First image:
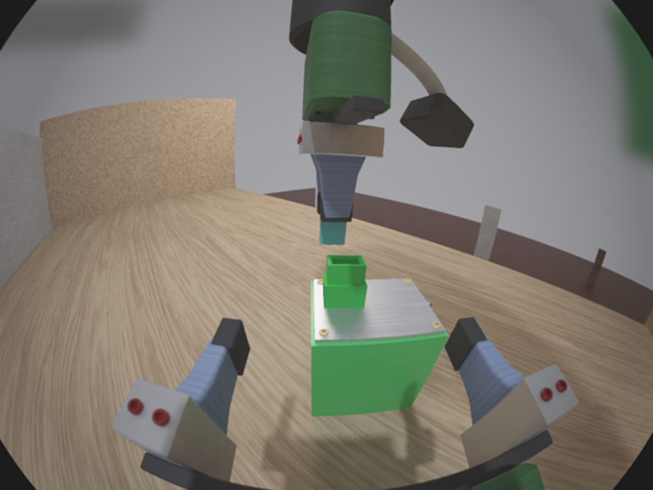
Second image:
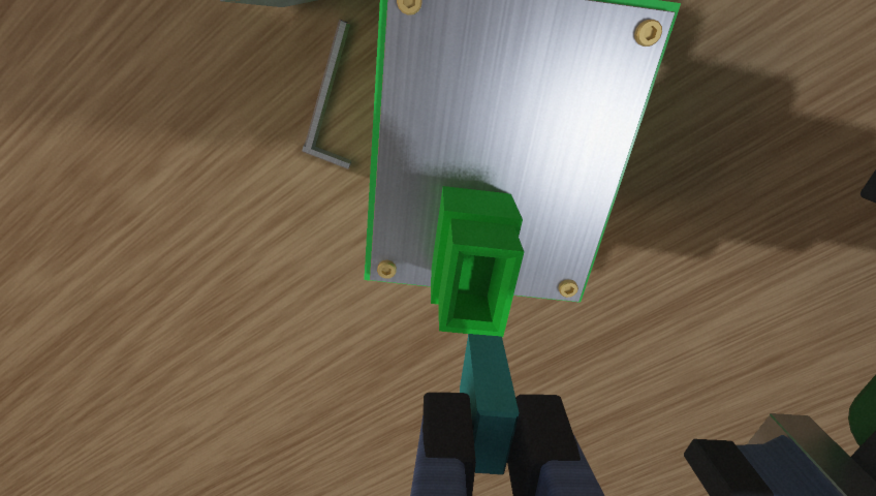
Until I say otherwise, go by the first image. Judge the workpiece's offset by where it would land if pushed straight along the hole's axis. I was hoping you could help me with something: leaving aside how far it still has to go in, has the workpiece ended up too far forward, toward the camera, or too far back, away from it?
forward
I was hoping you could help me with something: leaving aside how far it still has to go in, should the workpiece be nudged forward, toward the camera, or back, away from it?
back
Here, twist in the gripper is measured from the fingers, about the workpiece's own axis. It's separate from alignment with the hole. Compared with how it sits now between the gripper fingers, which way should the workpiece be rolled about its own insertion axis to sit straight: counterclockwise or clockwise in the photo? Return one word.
counterclockwise
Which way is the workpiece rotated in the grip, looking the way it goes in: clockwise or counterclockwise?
clockwise
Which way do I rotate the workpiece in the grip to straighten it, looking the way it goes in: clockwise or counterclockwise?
counterclockwise
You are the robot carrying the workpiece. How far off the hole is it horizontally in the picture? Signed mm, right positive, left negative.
-10.5 mm
